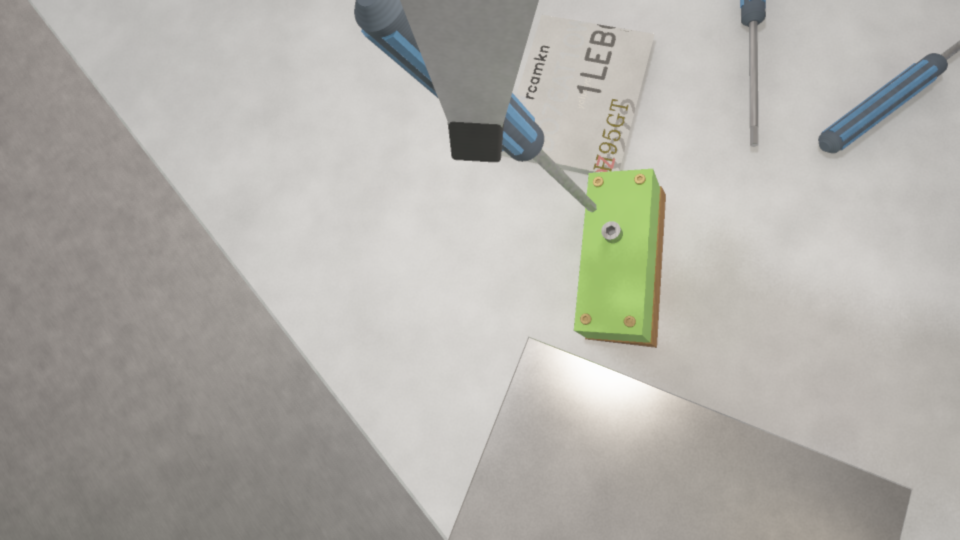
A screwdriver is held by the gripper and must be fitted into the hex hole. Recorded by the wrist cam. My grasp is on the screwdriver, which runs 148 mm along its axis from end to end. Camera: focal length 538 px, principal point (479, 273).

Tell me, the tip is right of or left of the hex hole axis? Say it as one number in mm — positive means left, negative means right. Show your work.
Tip at (592, 208), hex hole at (610, 230)
Gap along the axis ≈ 24.9 mm
Pushed straight in, it lands at (606, 228)
Its miss has a component of 3.8 px left
Scale that way ≈ 2.21 px/mm
Offset = 3.8 / 2.21 = 1.7 mm
=> 1.7
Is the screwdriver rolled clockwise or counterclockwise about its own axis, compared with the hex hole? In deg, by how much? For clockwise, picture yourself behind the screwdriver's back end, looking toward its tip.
Can't tell exactly from this view: somewhere between 12 deg clockwise and 16 deg counterclockwise. A closer look or another angle would help.
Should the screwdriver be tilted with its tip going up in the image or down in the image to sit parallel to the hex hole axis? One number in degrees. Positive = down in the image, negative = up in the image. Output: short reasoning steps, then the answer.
Tip at (592, 208)
50 mm back along its center line: (553, 169)
If it were straight, that would be at (554, 153)
The difference has a component of 15.1 px down in the image
At about 2.65 px/mm, that's 15.1 / 2.65 = 5.7 mm
Its back end leans asin(5.7 / 50) = 7° that way, so its tip points up in the image
=> 7
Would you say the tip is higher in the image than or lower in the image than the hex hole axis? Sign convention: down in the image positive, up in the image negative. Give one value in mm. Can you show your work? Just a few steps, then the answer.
Tip at (592, 208), hex hole at (610, 230)
Gap along the axis ≈ 24.9 mm
Pushed straight in, it lands at (606, 228)
Its miss has a component of 2.8 px up in the image
Scale that way ≈ 2.04 px/mm
Offset = 2.8 / 2.04 = 1.4 mm
=> -1.4
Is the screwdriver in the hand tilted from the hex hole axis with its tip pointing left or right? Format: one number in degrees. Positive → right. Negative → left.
1
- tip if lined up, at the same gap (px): (596, 210)
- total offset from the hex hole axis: 2.2 mm
